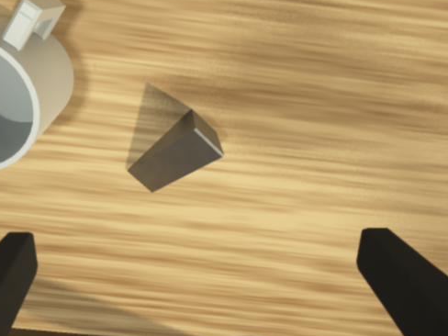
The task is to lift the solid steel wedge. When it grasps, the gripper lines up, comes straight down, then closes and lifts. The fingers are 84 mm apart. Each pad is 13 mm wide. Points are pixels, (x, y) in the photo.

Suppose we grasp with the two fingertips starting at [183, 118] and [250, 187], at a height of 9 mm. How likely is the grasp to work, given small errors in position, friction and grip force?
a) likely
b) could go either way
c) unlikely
b
